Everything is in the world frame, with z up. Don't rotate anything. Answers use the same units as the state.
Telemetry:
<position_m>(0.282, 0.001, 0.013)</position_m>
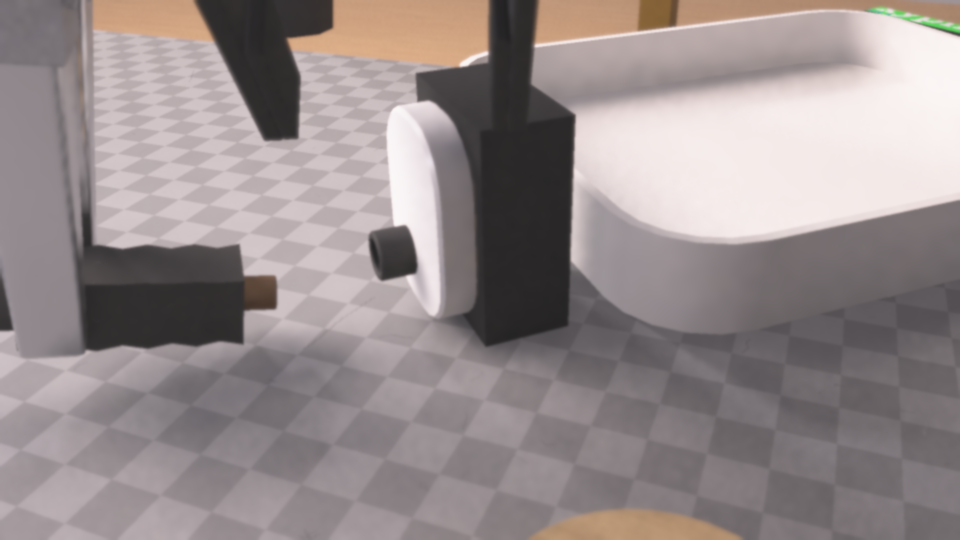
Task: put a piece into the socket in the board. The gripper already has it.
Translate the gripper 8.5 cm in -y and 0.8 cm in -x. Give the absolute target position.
(0.274, -0.084, 0.013)
